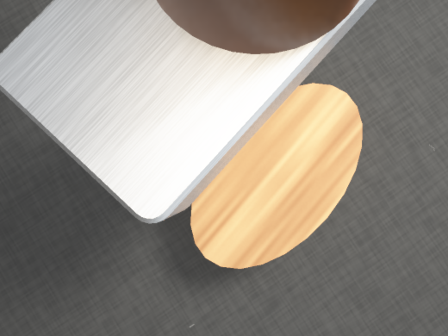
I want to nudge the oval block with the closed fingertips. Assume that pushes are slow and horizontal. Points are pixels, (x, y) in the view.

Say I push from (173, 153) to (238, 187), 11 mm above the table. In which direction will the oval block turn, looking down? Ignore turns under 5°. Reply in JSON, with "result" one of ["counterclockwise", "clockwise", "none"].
{"result": "counterclockwise"}
